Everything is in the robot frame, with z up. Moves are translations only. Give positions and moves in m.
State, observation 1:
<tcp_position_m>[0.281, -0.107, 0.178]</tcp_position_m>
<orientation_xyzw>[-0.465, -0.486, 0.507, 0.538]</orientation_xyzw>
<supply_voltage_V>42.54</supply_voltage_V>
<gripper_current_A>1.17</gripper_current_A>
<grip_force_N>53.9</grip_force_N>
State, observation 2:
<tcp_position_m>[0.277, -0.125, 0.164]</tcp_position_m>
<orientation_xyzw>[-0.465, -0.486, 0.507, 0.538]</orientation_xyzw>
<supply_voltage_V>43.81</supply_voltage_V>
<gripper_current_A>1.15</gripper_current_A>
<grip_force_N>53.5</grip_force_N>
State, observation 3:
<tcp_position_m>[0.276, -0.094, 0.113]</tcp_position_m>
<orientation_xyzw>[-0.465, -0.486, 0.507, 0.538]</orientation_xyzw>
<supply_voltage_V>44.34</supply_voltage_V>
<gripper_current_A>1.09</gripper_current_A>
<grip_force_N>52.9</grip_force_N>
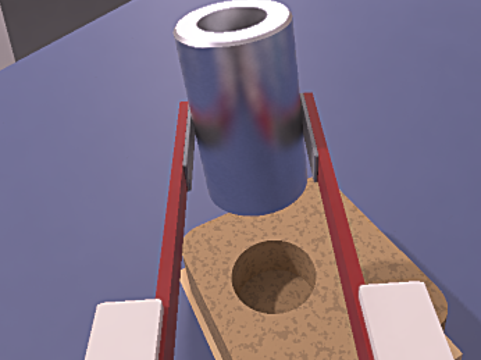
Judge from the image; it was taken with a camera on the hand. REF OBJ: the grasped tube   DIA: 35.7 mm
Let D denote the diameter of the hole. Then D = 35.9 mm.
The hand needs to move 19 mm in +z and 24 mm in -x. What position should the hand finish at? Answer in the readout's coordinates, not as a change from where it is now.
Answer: [0.252, -0.094, 0.132]
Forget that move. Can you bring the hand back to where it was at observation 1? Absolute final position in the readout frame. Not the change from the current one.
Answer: [0.281, -0.107, 0.178]
